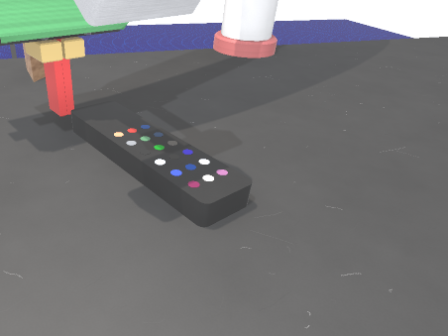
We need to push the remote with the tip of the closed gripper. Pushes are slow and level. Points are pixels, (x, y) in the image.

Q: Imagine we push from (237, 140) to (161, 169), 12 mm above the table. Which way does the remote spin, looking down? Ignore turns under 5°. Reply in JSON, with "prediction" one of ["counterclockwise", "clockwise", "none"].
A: {"prediction": "clockwise"}
